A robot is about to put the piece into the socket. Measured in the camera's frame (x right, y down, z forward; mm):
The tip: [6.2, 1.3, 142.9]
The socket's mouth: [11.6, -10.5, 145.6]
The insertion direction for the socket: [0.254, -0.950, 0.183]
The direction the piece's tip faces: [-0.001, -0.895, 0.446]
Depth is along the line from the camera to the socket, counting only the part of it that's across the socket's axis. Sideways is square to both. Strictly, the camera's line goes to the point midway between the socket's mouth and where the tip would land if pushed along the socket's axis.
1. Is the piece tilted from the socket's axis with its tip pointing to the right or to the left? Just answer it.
left
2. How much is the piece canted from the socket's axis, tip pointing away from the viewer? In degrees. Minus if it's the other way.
16
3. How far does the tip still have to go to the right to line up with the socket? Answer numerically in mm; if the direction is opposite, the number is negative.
2
